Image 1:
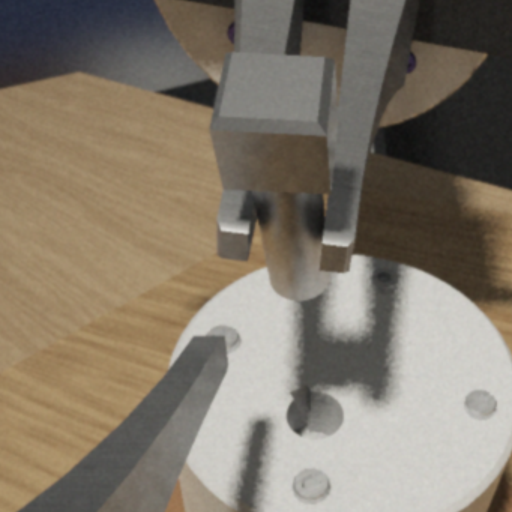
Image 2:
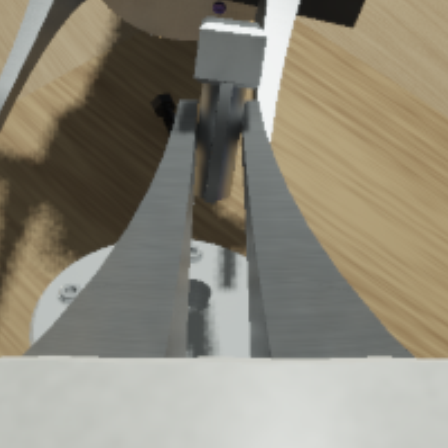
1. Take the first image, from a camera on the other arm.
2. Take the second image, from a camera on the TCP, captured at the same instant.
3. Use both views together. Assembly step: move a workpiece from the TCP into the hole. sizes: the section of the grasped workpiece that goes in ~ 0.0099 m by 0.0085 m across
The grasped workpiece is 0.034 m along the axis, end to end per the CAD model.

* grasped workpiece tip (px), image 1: [299, 276]
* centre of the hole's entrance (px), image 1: [315, 415]
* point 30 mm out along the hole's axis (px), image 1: [322, 296]
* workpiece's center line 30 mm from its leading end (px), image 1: [277, 115]
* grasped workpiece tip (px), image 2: [210, 190]
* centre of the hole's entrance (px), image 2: [191, 292]
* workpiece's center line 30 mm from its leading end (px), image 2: [230, 44]
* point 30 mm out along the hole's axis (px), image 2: [193, 189]
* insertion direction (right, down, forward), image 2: [-0.05, 0.93, 0.38]
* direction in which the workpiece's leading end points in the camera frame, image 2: [-0.13, 0.96, 0.24]
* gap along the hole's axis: 31 mm
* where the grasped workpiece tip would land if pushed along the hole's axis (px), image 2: [205, 299]
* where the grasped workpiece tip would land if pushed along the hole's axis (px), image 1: [296, 402]
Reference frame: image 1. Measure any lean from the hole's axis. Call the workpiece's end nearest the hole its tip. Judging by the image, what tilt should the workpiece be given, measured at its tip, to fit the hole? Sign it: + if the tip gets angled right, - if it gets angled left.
-5°
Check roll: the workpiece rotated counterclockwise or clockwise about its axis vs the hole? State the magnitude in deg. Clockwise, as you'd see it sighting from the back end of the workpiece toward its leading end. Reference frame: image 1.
clockwise, 33 degrees
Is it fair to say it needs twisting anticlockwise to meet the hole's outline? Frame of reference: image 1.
Yes
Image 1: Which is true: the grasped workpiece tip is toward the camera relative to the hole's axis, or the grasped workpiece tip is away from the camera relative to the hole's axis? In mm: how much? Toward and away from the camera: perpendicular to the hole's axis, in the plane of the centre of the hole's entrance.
away, 2 mm
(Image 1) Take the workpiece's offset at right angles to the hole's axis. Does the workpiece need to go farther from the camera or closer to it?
Closer to the camera, by 2 mm.
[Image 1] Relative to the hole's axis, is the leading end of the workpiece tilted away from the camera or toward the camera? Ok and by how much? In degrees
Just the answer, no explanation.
away, 8 degrees
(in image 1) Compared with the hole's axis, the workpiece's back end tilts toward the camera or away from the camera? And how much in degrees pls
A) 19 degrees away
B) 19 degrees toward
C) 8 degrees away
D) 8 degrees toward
D
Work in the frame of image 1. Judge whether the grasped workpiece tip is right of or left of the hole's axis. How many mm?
left, 3 mm
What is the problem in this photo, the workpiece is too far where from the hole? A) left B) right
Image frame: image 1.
A
